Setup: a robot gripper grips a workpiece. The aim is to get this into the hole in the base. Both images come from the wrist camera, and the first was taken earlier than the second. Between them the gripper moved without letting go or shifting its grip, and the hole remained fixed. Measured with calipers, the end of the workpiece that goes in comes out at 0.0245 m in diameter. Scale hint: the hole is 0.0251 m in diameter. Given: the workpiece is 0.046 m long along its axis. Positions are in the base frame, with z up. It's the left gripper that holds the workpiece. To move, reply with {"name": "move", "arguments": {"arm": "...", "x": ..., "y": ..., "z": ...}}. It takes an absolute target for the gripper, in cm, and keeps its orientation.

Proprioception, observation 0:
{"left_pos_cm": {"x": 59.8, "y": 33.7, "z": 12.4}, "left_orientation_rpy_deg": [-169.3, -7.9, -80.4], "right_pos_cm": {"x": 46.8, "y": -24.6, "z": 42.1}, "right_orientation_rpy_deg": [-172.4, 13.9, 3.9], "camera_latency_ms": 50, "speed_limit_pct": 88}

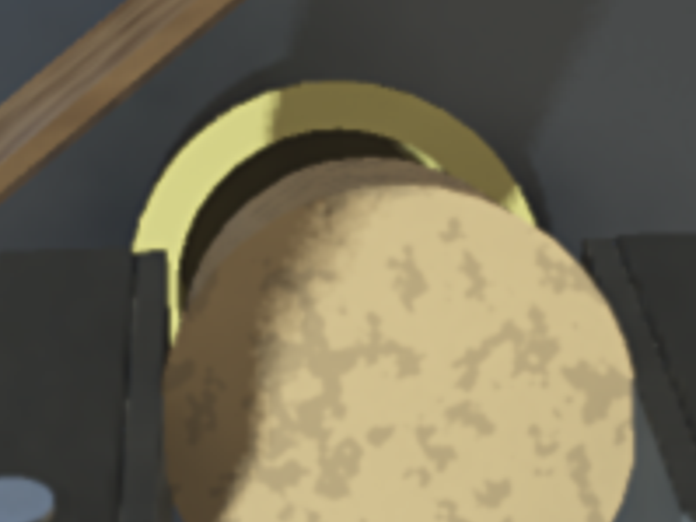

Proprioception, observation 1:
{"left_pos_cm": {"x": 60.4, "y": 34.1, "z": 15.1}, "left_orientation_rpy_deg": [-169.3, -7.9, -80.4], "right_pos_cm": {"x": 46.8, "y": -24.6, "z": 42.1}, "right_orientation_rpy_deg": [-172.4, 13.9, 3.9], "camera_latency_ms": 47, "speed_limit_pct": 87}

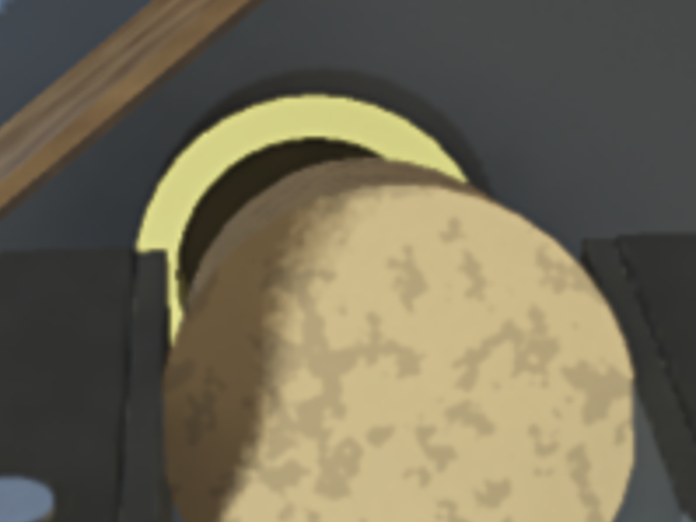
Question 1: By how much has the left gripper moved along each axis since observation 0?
{"x": 0.6, "y": 0.4, "z": 2.7}
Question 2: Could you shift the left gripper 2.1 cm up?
{"name": "move", "arguments": {"arm": "left", "x": 60.4, "y": 34.1, "z": 17.2}}
